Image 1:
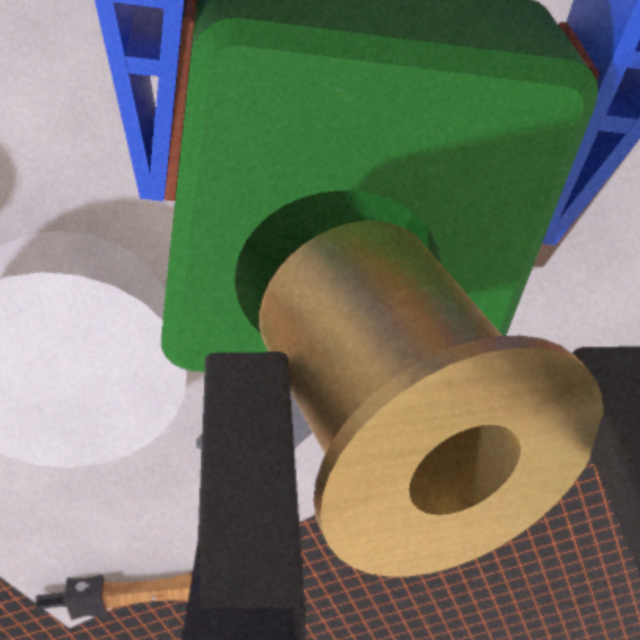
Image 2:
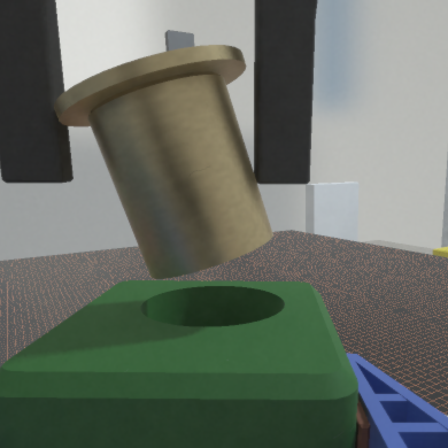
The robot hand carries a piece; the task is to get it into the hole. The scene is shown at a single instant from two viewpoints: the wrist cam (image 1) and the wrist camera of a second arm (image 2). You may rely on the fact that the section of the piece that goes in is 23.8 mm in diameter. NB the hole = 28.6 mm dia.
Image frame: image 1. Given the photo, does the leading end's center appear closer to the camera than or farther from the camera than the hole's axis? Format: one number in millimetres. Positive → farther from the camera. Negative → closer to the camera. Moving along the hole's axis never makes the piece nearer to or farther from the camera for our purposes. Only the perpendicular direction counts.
-4.3
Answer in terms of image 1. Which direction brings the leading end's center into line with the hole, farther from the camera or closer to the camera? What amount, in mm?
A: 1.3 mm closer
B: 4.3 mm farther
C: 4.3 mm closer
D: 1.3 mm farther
B
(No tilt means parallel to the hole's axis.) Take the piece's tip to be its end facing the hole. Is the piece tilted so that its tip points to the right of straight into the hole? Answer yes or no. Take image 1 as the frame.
no
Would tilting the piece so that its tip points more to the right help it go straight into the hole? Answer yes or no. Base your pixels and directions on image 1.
yes
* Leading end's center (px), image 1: (347, 301)
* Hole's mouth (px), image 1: (337, 279)
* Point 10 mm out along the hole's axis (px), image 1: (343, 324)
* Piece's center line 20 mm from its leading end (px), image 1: (418, 404)
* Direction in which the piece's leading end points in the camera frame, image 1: [-0.31, -0.58, 0.76]
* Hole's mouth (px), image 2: (214, 303)
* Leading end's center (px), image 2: (212, 253)
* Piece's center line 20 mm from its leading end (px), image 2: (174, 147)
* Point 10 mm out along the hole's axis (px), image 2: (213, 254)
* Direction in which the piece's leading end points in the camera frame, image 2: [0.30, 0.92, 0.25]
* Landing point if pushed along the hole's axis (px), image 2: (213, 309)
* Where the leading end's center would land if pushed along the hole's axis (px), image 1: (340, 253)
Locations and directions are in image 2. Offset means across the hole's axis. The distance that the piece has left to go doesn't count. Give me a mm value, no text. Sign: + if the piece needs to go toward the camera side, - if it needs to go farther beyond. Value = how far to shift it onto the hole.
-4.4
